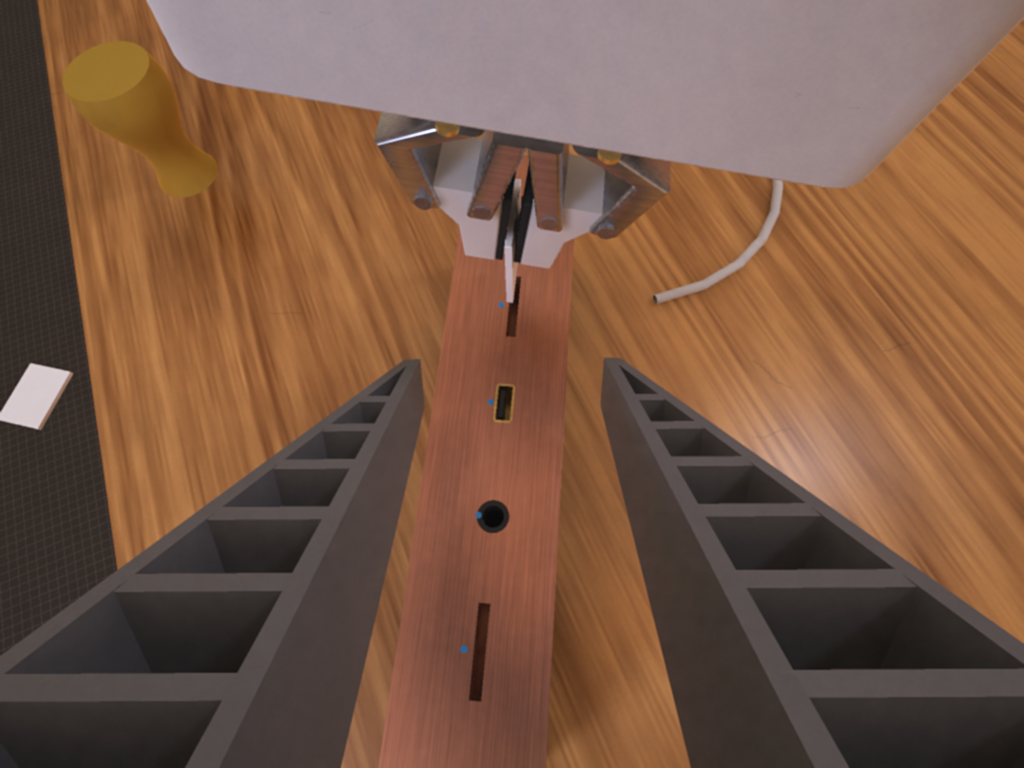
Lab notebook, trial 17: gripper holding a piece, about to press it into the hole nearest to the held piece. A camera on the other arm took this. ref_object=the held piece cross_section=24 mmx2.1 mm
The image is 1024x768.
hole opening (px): [513, 305]
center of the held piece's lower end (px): [513, 271]
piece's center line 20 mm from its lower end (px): [513, 236]
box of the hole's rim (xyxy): [505, 276, 521, 337]
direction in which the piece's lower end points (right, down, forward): [0.01, 0.34, 0.94]
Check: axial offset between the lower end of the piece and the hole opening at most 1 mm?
no
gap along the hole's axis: 0.0148 m
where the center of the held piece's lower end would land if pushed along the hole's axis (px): [515, 294]
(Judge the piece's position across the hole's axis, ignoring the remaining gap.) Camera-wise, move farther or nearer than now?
Nearer
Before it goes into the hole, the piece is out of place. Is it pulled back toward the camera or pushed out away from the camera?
Pushed out
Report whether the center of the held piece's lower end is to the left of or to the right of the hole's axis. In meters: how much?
0.0007 m right
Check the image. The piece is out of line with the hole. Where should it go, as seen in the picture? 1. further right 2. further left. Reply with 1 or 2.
2
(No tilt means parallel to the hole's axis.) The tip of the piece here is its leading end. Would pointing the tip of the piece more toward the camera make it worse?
No
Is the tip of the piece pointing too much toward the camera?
No
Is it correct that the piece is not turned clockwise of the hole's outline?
No
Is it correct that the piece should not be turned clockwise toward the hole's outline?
Yes
